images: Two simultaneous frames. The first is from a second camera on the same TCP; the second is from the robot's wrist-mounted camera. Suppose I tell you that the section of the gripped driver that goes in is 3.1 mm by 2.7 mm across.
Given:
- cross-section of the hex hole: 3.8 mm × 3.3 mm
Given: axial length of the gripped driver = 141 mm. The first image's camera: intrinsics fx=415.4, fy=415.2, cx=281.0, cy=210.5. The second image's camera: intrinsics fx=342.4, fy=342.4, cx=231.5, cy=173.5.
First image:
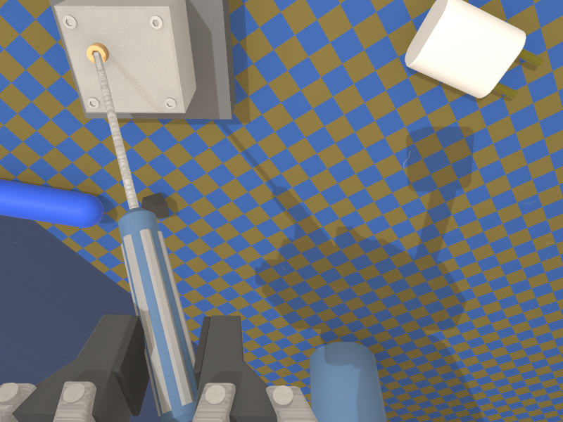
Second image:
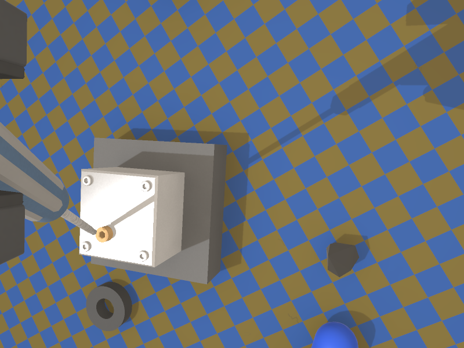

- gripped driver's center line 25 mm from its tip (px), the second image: (83, 225)
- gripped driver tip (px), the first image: (96, 54)
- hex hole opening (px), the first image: (96, 55)
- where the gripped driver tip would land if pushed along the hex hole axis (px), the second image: (99, 230)
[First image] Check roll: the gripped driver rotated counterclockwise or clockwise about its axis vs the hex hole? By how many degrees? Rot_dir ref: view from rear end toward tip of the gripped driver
Hard to tell from this view: probably between 18.0 degrees clockwise and 13.0 degrees counterclockwise. A closer look or another angle would help.
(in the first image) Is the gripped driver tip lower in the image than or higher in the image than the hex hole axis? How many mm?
2 mm higher
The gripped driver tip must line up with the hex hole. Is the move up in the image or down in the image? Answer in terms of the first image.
down
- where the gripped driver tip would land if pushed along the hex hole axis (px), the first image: (100, 51)
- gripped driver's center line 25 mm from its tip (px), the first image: (108, 101)
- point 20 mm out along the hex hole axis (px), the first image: (76, 71)
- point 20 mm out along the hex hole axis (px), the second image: (72, 245)
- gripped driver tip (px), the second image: (93, 232)
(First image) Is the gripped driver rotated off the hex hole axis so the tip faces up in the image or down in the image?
up
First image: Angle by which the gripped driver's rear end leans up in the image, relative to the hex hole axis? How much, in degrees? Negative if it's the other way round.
-26.5
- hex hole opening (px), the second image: (101, 234)
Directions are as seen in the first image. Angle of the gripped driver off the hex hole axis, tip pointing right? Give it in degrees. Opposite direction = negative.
-20.6
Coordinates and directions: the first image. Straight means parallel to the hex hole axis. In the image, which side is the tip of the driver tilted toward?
Left
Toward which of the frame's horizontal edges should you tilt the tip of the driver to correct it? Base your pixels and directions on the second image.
Toward the top edge
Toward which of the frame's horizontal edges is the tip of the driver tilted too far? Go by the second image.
Toward the bottom edge
